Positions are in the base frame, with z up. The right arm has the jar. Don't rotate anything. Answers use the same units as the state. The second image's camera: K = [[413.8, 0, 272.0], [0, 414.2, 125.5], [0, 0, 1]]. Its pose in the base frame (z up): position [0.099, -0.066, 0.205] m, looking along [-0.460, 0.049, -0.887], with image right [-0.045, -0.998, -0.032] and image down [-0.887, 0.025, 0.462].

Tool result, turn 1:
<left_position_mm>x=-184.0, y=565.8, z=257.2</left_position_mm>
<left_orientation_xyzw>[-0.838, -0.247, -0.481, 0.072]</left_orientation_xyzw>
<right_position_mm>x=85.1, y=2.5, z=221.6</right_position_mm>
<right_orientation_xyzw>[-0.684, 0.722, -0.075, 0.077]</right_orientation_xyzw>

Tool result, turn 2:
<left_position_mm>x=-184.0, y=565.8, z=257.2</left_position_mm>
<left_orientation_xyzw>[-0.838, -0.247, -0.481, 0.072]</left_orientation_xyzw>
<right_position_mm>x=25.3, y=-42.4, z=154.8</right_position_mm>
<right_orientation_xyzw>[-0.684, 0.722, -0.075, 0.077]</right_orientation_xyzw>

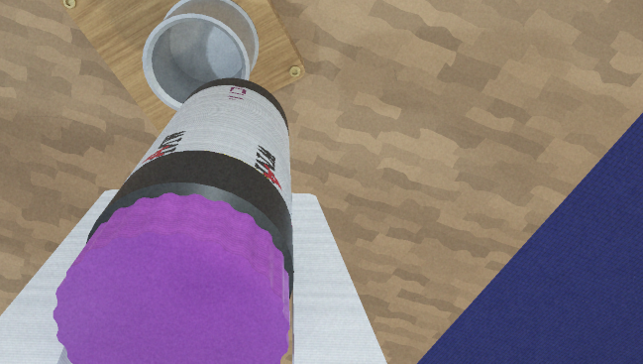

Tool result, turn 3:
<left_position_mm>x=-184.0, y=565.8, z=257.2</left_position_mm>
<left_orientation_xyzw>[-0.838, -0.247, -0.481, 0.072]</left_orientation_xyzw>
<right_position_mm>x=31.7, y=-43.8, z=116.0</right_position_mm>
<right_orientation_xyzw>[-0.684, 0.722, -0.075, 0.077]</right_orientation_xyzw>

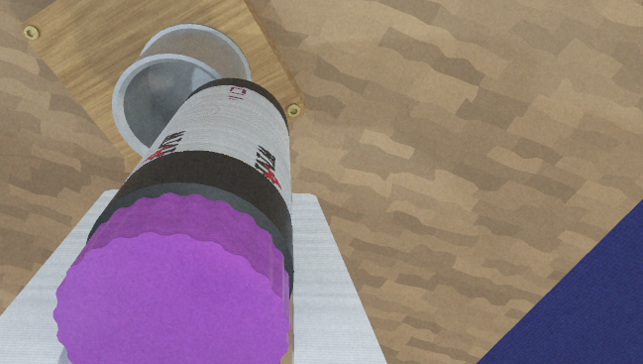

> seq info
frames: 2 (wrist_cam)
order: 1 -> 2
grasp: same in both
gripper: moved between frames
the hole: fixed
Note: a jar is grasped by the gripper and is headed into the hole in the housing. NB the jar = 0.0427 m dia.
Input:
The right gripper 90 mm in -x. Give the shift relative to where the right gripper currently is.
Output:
x=-90.0, y=0.0, z=0.0
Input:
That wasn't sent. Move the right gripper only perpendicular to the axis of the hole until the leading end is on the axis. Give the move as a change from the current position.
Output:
x=3.0, y=24.1, z=0.0
